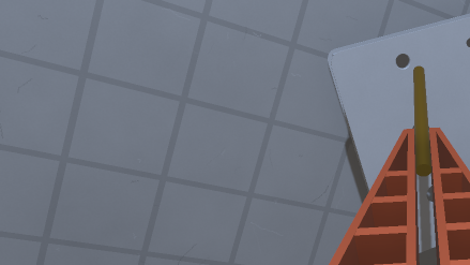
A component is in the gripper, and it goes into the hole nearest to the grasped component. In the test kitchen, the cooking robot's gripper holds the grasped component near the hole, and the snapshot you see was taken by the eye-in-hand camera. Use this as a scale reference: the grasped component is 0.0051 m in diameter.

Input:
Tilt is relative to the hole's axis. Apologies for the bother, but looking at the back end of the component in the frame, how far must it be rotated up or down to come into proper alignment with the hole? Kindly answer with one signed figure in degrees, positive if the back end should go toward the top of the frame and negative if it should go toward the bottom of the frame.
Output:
+22°

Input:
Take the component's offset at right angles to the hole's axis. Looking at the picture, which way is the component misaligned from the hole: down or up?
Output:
Down

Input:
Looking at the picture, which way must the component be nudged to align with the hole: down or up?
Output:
Up

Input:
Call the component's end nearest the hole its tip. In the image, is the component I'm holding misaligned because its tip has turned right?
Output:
Yes

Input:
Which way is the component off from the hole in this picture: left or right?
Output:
right

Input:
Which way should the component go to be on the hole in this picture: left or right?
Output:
left

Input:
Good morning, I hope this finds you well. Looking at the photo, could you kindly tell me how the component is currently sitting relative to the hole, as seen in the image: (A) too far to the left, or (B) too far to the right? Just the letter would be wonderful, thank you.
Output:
B
